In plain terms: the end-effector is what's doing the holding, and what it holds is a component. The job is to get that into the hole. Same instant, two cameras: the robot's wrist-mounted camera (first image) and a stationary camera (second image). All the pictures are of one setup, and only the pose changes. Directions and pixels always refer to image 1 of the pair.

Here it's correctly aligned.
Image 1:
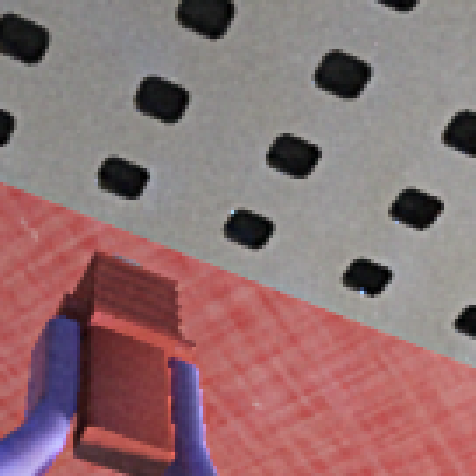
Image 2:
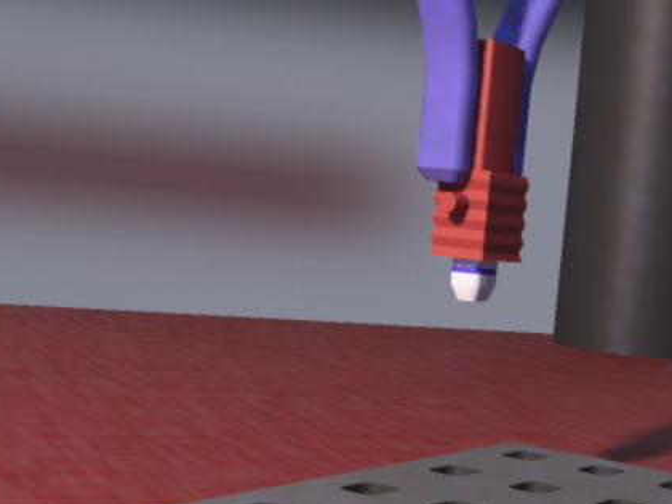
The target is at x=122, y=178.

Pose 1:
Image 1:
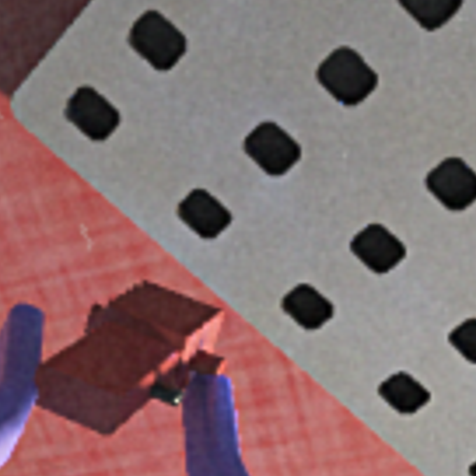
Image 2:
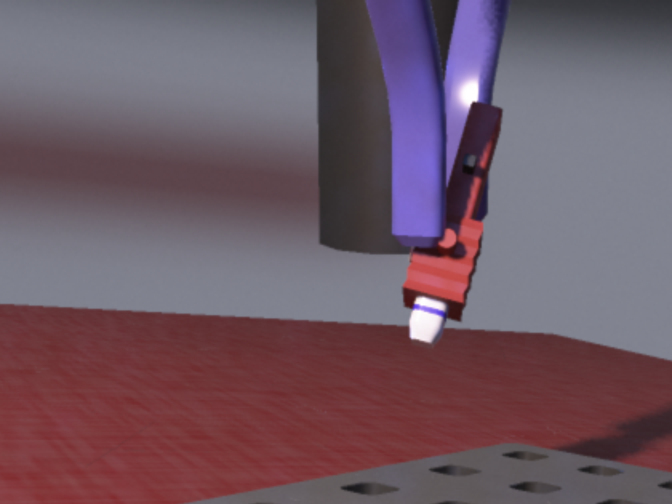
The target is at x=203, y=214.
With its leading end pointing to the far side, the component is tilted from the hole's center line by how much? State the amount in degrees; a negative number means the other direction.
+12
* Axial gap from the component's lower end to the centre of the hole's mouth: 21.5 mm

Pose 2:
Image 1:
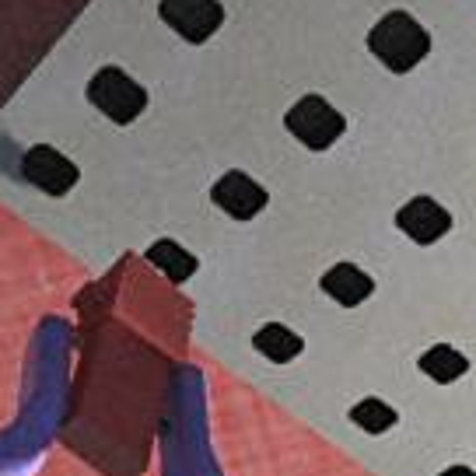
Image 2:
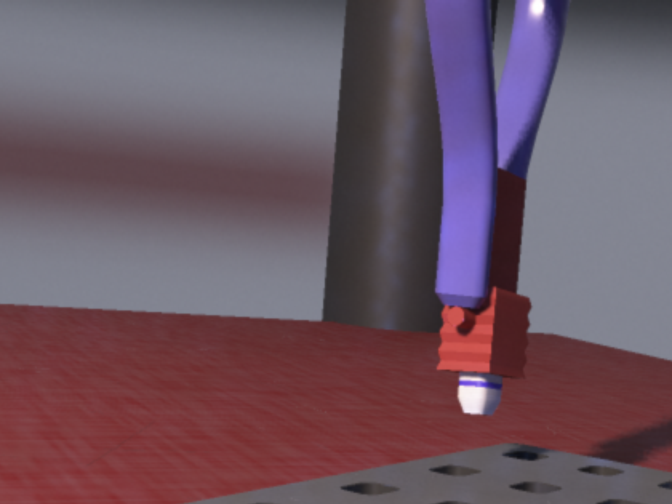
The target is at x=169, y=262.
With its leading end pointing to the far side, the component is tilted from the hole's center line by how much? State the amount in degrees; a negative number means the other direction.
+2
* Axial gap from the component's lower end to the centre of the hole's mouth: 9.6 mm

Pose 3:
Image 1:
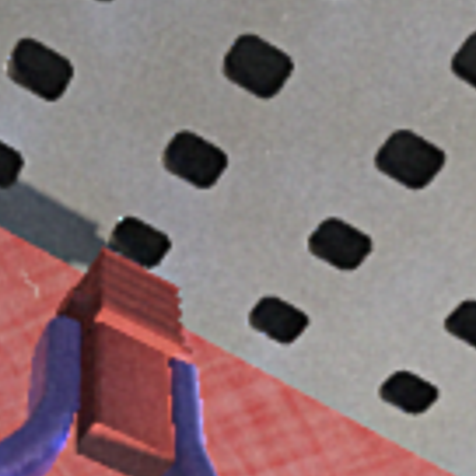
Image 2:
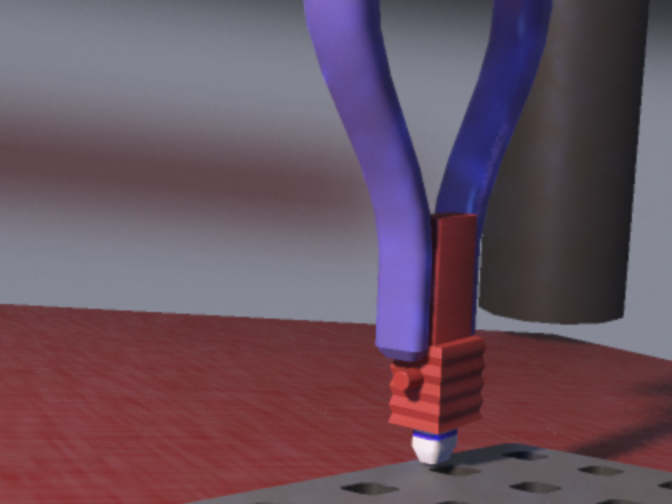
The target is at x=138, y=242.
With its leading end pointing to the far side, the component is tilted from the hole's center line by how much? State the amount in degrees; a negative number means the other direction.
-1
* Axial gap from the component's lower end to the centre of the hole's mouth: 1.1 mm

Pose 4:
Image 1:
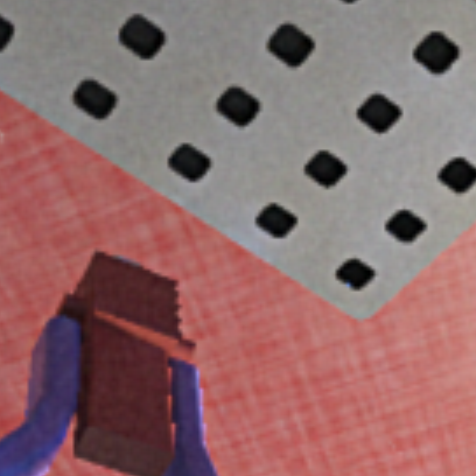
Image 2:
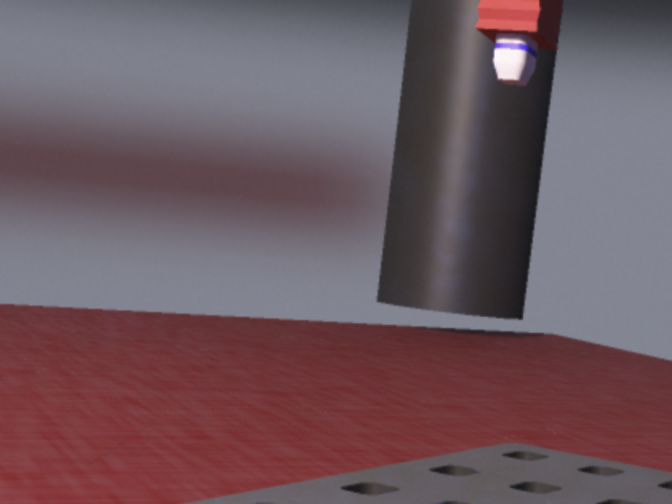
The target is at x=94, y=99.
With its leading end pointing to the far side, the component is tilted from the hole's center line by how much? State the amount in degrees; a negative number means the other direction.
+2
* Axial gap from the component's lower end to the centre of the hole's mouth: 66.4 mm
